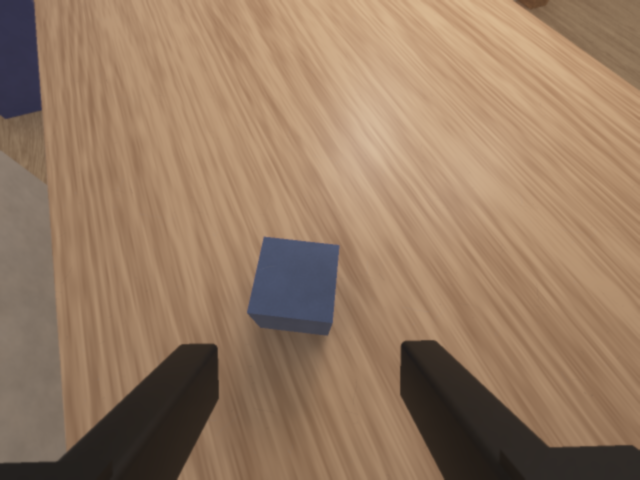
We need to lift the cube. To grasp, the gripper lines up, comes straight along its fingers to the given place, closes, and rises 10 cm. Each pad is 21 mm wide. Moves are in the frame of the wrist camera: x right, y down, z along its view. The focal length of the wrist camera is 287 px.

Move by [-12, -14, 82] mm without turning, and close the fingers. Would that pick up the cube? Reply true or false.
true

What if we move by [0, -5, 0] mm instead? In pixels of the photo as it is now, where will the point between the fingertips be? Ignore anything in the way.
[310, 355]

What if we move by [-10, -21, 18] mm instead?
[287, 299]

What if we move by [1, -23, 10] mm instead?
[312, 299]
